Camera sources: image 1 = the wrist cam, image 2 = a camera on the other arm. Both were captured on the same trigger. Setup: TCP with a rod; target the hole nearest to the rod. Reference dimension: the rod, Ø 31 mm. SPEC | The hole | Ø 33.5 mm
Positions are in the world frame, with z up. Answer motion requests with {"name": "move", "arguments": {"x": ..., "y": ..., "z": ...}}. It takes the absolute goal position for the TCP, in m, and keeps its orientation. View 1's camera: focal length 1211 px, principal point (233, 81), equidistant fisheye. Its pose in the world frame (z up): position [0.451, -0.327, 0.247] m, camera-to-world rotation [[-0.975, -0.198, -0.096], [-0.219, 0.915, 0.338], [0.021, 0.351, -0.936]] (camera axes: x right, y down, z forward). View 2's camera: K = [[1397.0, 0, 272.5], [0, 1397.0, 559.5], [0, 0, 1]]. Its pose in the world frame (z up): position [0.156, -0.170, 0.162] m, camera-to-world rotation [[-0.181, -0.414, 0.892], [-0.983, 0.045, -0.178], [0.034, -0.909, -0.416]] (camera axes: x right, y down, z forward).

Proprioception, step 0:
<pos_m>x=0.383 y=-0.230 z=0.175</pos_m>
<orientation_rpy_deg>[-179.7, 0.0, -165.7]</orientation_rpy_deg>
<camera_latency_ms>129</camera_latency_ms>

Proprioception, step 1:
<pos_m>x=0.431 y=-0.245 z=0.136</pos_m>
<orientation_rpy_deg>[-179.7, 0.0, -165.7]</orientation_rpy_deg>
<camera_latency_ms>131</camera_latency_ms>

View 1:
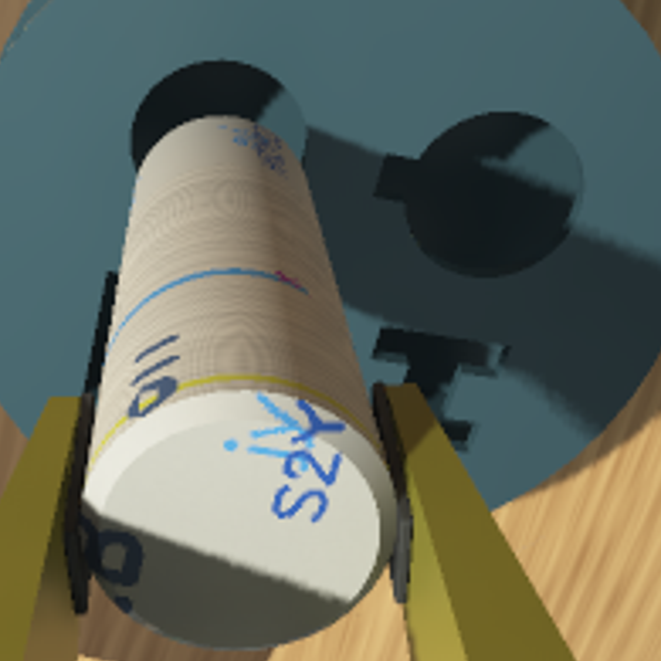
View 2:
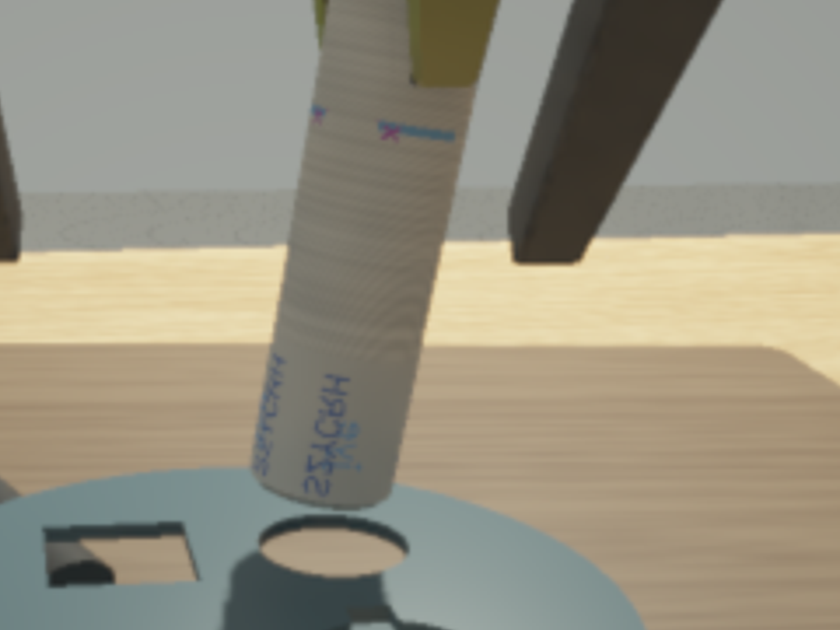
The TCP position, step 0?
x=0.383 y=-0.230 z=0.175
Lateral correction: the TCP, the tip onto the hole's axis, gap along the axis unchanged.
{"name": "move", "arguments": {"x": 0.432, "y": -0.249, "z": 0.136}}
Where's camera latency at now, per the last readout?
131 ms
